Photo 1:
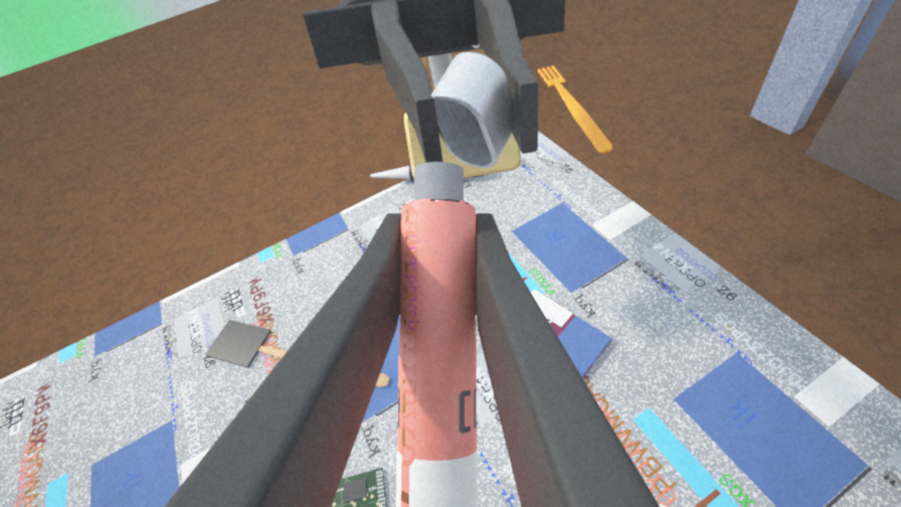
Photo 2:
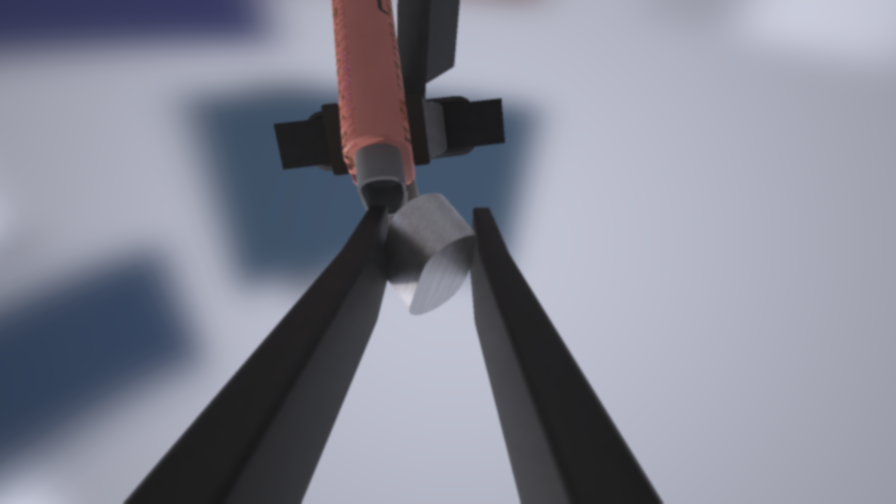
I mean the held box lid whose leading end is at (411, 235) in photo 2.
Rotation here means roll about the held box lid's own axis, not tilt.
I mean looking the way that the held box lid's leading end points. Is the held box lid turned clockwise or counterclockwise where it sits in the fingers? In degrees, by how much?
18° clockwise

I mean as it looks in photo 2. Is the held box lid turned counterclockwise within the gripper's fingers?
no
